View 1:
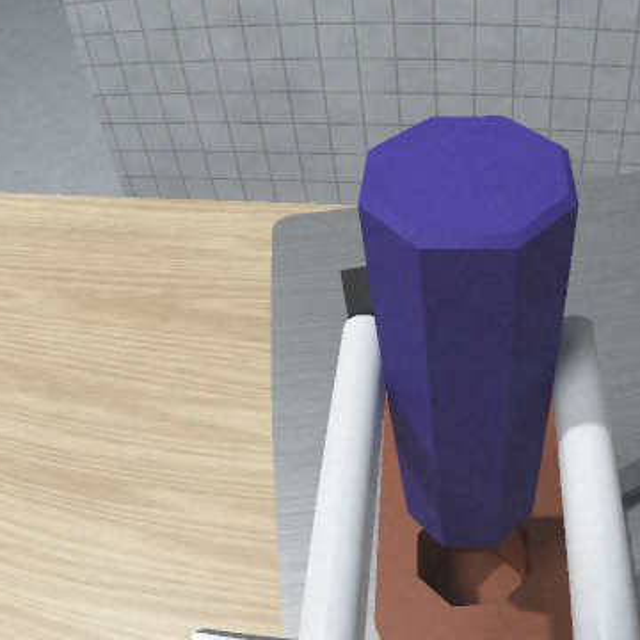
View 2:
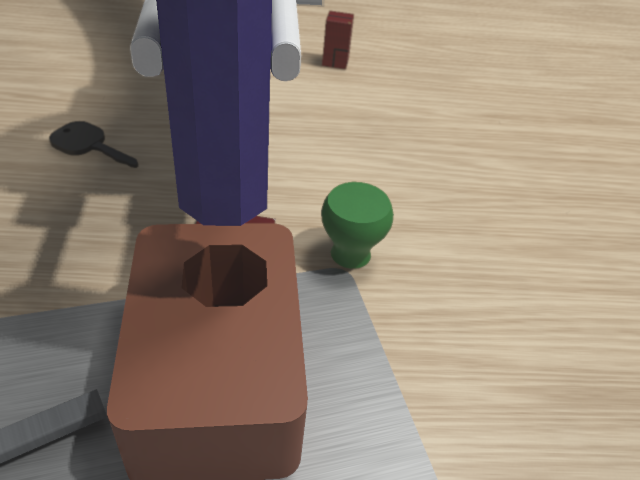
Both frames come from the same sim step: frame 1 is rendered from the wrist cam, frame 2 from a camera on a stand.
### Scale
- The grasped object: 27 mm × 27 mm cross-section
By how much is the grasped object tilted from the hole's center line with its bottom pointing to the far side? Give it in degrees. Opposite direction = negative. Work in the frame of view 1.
1.0

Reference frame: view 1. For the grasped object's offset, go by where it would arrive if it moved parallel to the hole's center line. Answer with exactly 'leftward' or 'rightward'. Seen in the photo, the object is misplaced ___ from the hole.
leftward

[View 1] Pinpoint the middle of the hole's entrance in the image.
[473, 553]

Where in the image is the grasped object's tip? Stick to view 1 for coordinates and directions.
[470, 494]

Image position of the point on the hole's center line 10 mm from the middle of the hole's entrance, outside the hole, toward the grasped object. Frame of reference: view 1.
[473, 539]

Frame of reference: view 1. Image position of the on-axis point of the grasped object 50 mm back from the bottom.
[469, 359]

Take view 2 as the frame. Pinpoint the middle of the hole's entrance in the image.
[225, 274]

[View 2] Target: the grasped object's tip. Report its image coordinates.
[224, 199]

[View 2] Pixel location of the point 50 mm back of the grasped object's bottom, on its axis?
[218, 50]

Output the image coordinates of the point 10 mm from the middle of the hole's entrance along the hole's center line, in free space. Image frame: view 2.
[224, 254]

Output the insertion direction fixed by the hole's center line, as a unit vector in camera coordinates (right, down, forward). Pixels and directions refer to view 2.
[-0.08, 0.71, 0.70]

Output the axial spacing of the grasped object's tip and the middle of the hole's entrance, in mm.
35.1 mm

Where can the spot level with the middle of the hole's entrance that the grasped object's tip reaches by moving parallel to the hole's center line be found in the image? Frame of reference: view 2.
[227, 274]

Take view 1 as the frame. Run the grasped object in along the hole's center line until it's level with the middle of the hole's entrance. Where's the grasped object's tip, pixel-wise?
[470, 553]

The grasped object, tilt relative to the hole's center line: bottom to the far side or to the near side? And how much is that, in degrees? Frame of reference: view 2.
near side, 1.0 deg

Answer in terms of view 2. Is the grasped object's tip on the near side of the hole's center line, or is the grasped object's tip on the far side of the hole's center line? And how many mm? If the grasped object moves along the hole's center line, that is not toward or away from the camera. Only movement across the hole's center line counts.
near side, 0.3 mm
